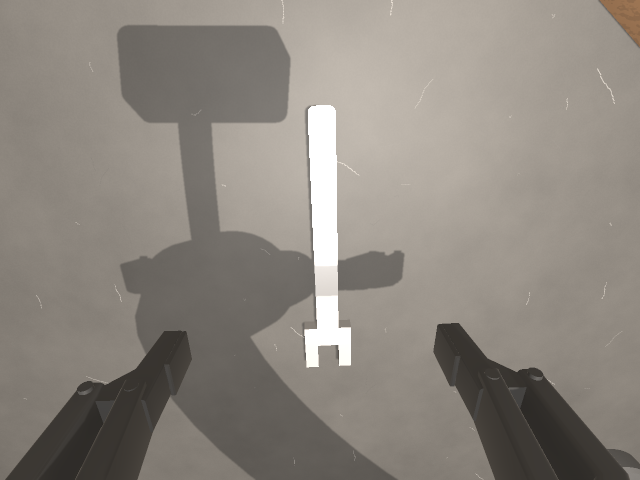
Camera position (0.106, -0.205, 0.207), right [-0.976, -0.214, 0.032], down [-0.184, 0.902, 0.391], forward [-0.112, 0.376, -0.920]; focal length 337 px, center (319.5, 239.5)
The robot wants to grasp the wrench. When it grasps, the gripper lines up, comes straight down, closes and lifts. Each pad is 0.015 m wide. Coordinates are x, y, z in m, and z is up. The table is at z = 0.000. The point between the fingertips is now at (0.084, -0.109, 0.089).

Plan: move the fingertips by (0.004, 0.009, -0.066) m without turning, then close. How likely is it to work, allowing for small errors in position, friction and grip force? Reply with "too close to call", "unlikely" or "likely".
unlikely

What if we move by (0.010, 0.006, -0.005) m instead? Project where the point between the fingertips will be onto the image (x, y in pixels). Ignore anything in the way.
(290, 340)

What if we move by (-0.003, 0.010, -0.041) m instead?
(313, 306)

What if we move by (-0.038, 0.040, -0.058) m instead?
(357, 338)

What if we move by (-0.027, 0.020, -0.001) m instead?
(361, 382)

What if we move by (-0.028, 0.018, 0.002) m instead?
(364, 384)

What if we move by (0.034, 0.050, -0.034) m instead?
(236, 362)

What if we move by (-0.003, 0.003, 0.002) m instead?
(319, 351)

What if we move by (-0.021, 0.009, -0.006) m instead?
(351, 355)
